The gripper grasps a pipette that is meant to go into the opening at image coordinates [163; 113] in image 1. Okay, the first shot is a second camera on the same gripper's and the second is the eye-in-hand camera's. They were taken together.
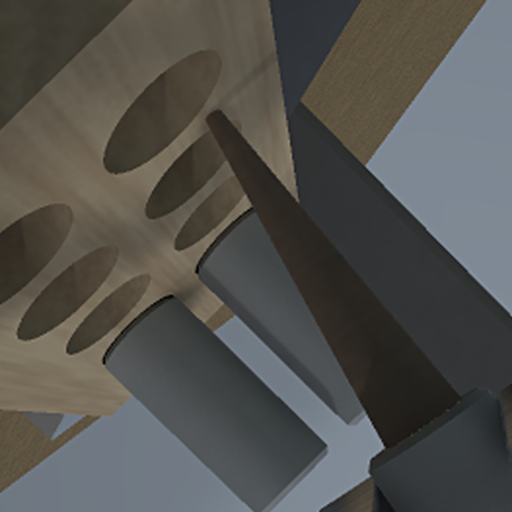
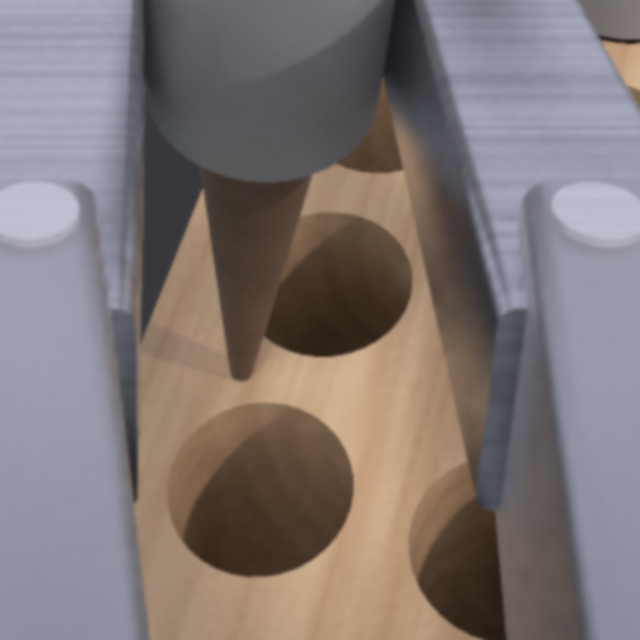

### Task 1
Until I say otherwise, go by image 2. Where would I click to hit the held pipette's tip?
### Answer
(241,371)
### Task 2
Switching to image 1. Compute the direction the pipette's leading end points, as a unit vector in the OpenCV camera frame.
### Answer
[-0.56, -0.82, -0.07]
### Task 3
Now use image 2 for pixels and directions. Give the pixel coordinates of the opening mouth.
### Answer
(259,486)
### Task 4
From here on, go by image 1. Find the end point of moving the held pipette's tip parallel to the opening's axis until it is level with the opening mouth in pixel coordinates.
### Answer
(210,113)
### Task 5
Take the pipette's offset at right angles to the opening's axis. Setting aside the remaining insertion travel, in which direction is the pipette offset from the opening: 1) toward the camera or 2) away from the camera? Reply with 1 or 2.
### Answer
2
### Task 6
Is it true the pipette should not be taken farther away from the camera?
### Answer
Yes
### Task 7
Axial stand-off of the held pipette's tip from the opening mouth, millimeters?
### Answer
0.4 mm
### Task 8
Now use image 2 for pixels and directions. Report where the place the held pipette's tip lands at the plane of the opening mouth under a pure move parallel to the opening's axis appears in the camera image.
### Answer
(241,373)
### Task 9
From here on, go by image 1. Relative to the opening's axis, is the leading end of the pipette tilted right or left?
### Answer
Right
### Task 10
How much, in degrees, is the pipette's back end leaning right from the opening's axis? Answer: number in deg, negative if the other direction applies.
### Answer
-10.7
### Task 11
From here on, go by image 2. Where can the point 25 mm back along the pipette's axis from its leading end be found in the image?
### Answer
(251,225)
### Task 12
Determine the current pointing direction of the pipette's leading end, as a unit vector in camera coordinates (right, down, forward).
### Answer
[0.00, 0.66, 0.75]
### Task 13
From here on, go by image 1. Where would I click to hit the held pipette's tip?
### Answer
(213,115)
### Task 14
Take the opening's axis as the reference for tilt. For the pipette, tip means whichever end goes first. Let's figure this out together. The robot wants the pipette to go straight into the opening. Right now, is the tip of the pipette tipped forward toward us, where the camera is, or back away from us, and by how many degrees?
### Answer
Back away from us, 1.6 degrees.
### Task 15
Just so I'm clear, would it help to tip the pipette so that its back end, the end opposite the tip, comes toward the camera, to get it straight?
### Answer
No
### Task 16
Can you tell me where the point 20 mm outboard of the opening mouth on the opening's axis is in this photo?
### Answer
(301,252)
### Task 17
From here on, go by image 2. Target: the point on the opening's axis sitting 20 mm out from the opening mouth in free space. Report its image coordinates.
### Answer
(226,366)
